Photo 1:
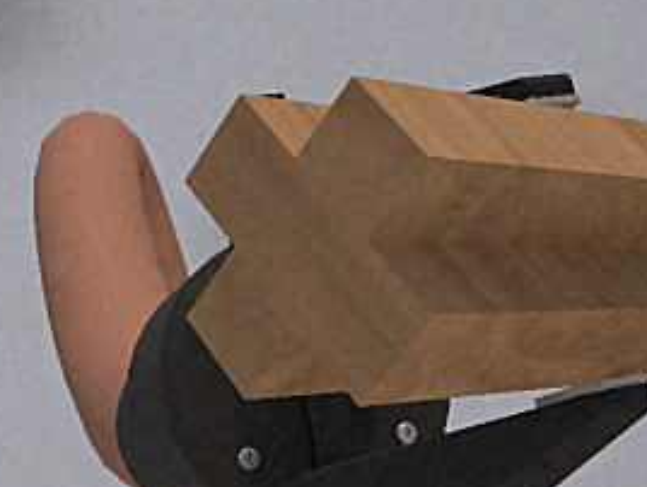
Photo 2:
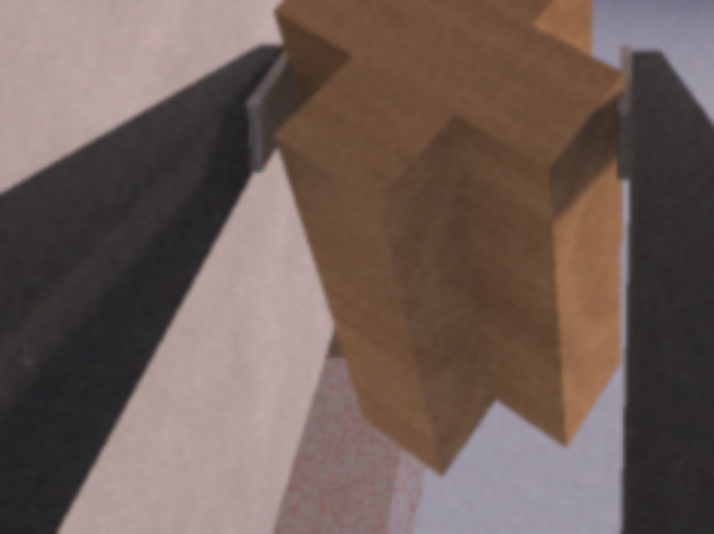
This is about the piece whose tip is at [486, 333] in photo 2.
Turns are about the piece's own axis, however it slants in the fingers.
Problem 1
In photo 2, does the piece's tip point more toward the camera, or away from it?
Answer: Away
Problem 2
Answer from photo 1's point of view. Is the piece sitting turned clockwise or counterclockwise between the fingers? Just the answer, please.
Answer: Counterclockwise
